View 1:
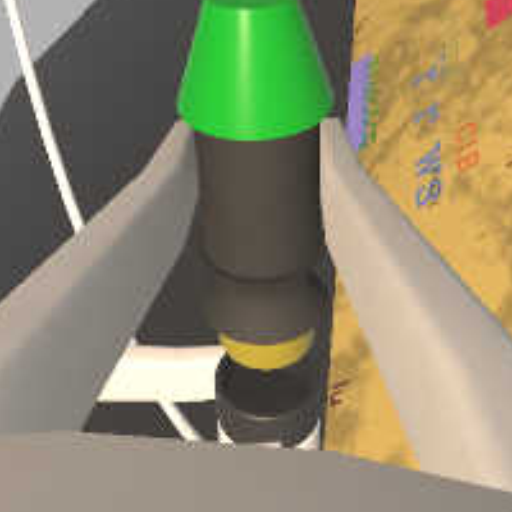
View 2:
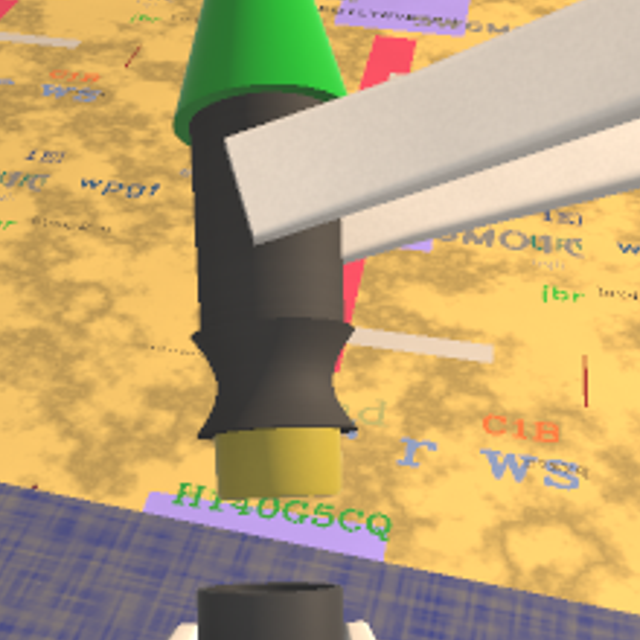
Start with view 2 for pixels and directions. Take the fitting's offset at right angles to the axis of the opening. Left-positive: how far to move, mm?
1.9 mm
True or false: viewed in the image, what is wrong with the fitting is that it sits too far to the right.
True
